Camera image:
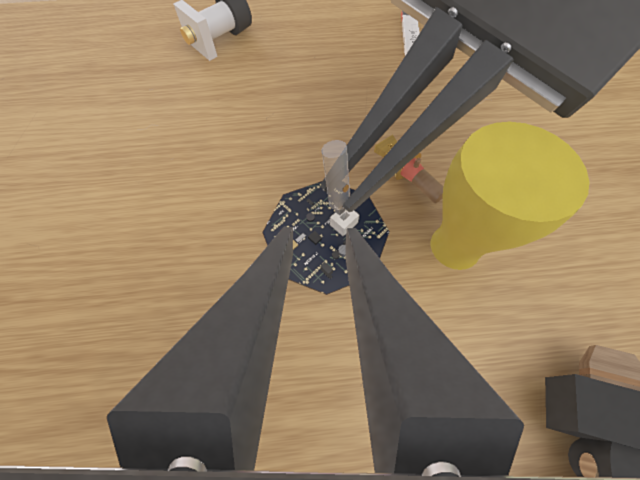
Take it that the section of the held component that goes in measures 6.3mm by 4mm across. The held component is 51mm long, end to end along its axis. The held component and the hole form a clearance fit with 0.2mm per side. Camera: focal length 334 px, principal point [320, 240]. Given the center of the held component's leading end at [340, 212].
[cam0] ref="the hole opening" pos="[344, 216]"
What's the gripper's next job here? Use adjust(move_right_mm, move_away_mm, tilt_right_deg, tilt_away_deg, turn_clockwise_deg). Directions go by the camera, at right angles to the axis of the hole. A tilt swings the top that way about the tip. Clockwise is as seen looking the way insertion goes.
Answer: adjust(2.9, 10.6, 7, -7, 1)
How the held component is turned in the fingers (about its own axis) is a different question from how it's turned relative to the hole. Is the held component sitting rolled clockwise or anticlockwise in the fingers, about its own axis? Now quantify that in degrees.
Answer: Hard to tell from this view: somewhere between 16° clockwise and 14° anticlockwise. I'd look again from closer, or from another side.
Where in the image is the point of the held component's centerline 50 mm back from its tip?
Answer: [334, 150]
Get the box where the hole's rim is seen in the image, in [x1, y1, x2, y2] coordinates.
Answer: [339, 211, 350, 221]
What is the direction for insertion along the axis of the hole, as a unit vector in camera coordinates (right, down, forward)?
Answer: [0.00, 0.44, 0.90]
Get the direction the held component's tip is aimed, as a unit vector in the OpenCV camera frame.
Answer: [0.12, 0.55, 0.83]
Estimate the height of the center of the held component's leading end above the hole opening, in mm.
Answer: 23 mm
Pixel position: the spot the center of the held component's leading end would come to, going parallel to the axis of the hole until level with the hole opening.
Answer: [339, 229]
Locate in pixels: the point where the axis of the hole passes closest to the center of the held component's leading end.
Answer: [347, 198]
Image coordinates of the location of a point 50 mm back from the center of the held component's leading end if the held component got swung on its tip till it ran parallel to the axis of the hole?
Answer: [346, 159]
